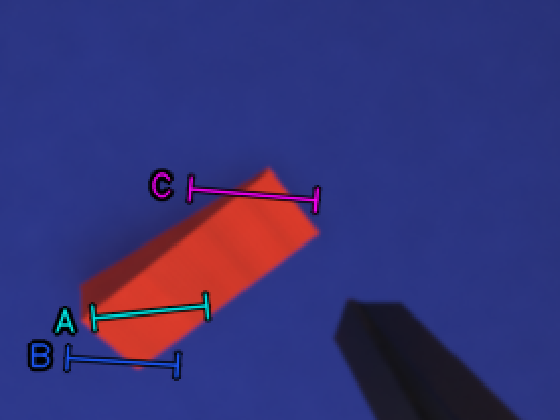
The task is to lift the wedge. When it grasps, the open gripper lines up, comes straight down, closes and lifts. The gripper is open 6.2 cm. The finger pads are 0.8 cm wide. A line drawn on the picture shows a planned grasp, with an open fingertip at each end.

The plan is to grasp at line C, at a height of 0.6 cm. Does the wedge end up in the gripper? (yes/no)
no
